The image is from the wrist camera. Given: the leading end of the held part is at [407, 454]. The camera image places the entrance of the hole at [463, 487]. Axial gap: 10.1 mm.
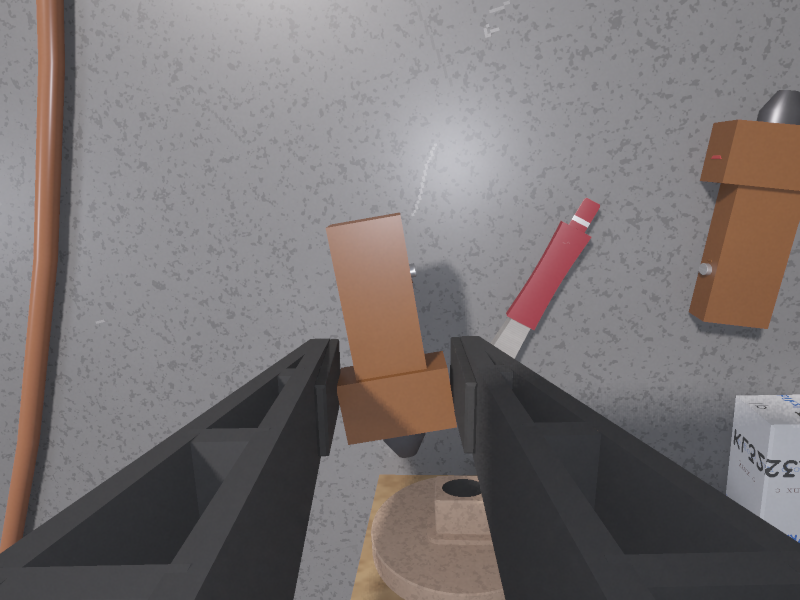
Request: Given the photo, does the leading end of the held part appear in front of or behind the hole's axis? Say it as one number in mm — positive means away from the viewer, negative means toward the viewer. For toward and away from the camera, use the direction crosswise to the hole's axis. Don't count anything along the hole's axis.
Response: -2

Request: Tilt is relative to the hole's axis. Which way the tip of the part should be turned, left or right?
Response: It should be turned to the left.

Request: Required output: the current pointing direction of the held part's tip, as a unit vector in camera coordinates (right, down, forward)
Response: [0.17, 0.96, 0.22]

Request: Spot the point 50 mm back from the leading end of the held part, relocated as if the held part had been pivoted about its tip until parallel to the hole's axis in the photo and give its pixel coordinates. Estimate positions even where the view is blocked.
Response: [395, 227]

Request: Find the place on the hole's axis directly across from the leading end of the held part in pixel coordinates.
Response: [462, 448]

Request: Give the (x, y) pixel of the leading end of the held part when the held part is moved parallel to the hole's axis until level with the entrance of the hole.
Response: [409, 494]
